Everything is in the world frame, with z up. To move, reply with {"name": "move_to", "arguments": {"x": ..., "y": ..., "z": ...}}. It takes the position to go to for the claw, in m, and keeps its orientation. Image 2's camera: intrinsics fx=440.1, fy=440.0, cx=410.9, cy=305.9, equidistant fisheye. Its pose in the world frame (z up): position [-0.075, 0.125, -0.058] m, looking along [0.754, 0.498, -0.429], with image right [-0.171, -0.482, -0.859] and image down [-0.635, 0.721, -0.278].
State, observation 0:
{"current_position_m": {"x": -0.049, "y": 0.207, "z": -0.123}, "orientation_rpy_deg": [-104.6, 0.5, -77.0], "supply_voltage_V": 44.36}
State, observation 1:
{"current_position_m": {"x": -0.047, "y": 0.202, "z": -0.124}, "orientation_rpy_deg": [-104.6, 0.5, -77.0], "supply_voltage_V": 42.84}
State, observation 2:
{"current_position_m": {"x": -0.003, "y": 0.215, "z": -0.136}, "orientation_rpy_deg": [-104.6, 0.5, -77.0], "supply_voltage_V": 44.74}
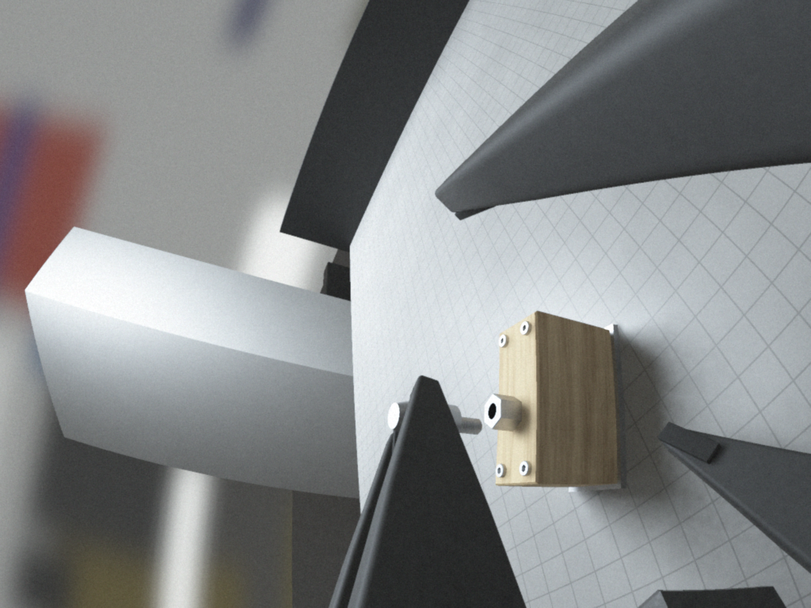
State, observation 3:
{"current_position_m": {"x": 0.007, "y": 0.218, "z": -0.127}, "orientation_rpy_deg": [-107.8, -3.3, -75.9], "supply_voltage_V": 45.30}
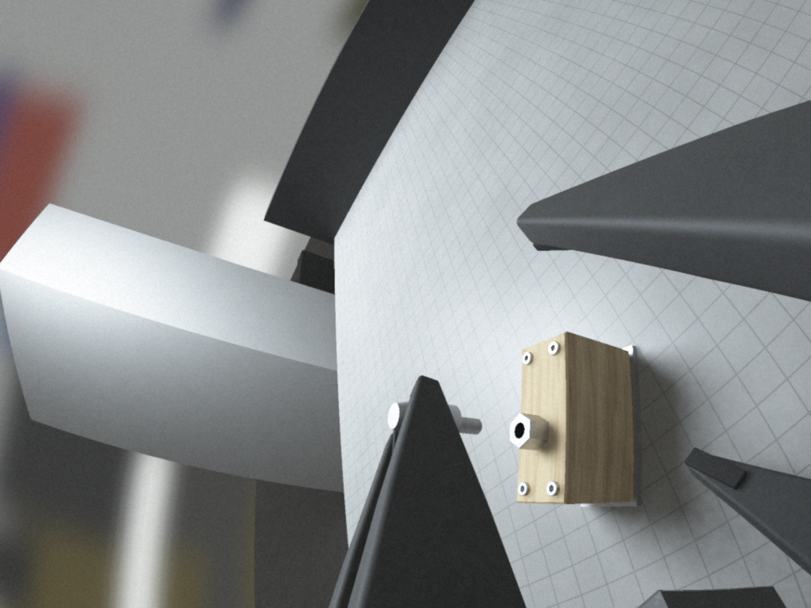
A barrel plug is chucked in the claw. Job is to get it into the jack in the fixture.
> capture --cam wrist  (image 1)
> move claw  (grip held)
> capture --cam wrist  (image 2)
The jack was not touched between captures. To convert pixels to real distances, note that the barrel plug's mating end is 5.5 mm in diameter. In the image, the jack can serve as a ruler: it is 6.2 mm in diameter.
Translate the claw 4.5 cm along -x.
{"name": "move_to", "arguments": {"x": -0.038, "y": 0.218, "z": -0.127}}
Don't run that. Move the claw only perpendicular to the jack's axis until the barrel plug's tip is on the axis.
{"name": "move_to", "arguments": {"x": 0.007, "y": 0.217, "z": -0.127}}
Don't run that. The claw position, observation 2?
{"x": -0.003, "y": 0.215, "z": -0.136}
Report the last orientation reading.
[-107.8, -3.3, -75.9]
